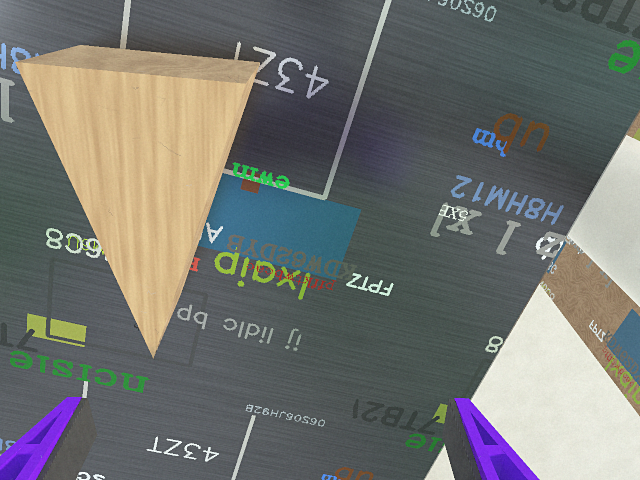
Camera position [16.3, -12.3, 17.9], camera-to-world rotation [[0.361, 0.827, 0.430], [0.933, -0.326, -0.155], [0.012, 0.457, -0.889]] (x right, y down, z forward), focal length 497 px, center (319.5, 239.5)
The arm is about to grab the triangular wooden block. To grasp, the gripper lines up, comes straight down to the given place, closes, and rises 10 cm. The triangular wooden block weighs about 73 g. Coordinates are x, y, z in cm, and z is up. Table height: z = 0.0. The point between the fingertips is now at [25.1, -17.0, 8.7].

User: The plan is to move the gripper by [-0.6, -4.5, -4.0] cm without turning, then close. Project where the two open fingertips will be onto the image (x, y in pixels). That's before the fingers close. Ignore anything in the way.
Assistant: [15, 349] and [283, 350]

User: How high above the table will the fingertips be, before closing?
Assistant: 4.7 cm

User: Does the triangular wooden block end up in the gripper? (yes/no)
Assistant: no

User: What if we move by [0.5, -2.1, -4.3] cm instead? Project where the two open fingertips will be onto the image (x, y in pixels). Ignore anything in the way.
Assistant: [97, 345] and [360, 347]
